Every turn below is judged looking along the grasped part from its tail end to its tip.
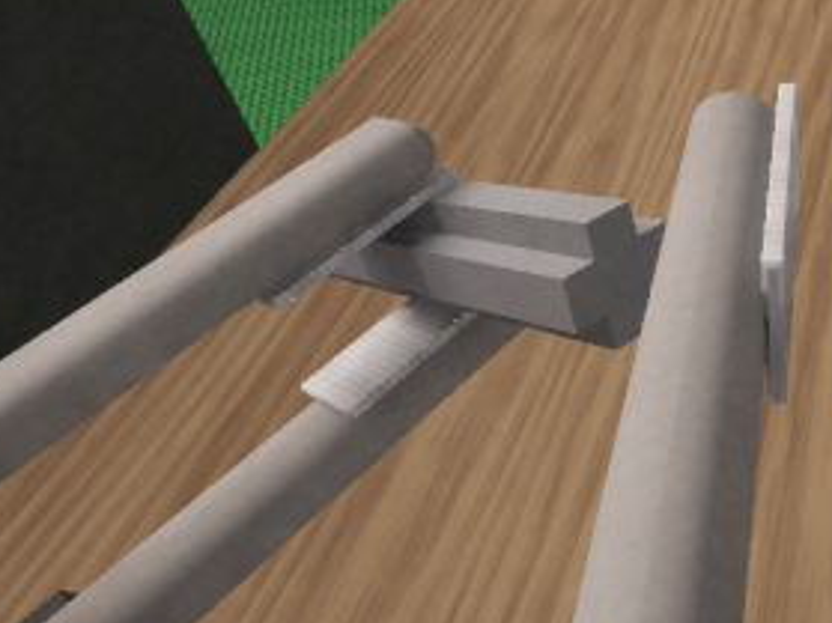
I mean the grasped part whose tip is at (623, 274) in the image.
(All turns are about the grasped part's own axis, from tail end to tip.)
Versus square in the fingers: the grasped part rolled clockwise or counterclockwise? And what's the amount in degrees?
counterclockwise, 14°
